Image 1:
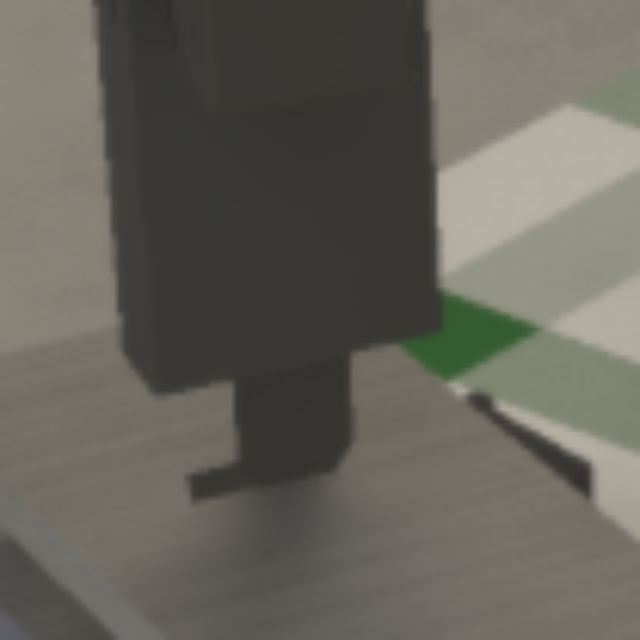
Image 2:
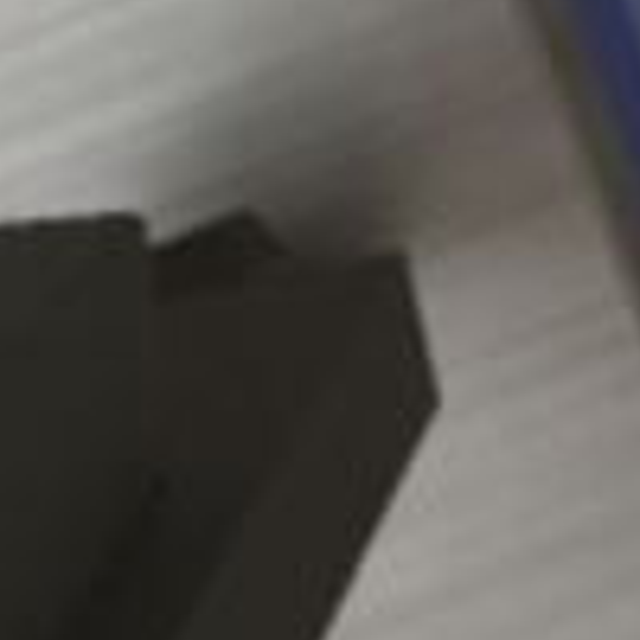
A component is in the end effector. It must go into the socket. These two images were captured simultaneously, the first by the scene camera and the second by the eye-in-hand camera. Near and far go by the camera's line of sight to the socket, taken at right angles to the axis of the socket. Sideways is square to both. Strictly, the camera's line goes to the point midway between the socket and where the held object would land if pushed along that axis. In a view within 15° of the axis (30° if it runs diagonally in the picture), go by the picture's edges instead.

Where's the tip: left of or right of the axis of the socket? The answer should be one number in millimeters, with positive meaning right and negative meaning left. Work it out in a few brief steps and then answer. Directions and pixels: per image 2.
Tip at (258, 294), socket at (194, 271)
Gap along the axis ≈ 0.3 mm
Pushed straight in, it lands at (259, 291)
Its miss has a component of 66.4 px right
Scale that way ≈ 21.41 px/mm
Offset = 66.4 / 21.41 = 3.1 mm
=> 3.1
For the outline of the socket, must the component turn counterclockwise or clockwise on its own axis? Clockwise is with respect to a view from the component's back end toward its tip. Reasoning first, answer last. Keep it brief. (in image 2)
Across its tip, its midline runs from (253, 274) to (263, 313)
Matched to the socket, that would run from (251, 275) to (265, 312)
So it's rolled about 8° clockwise
=> Counterclockwise
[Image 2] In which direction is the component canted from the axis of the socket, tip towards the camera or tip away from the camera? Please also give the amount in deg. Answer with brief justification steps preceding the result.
Tip at (258, 294)
10 mm back along its center line: (201, 378)
If it were straight, that would be at (212, 376)
The difference has a component of 8.0 px away from the camera
At about 23.17 px/mm, that's 8.0 / 23.17 = 0.3 mm
Its back end leans asin(0.3 / 10) = 2° that way, so its tip points towards the camera
=> Towards, 2 deg
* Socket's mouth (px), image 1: (244, 474)
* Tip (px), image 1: (291, 474)
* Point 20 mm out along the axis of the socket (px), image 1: (241, 205)
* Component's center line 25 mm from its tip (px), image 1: (269, 138)
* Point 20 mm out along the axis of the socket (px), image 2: (88, 443)
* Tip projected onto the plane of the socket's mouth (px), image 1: (291, 478)
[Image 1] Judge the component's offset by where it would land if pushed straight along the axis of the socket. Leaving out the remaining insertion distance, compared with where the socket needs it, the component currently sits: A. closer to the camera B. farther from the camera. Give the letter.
A
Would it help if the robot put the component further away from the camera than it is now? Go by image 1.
Yes
